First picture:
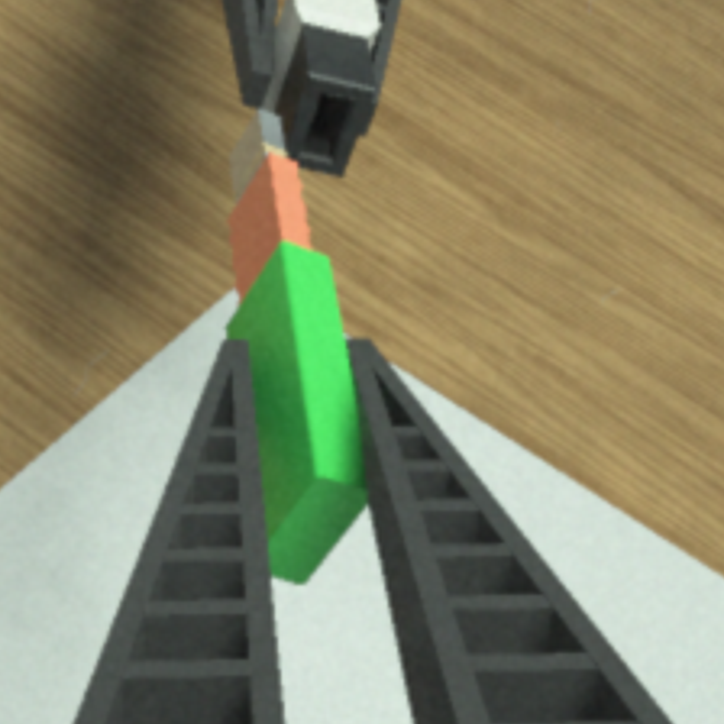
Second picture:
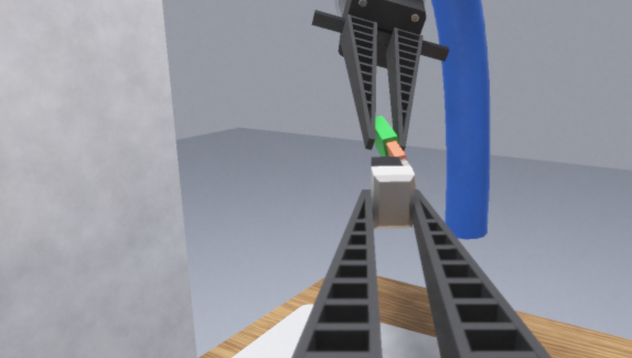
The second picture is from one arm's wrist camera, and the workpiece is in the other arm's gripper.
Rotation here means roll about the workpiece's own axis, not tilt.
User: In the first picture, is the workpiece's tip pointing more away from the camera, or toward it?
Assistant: Away
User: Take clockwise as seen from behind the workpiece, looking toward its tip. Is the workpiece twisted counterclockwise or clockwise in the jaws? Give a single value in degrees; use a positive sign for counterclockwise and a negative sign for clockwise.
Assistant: -27
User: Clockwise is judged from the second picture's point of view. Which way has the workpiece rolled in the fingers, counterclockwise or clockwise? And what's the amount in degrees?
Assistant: Counterclockwise, 27°
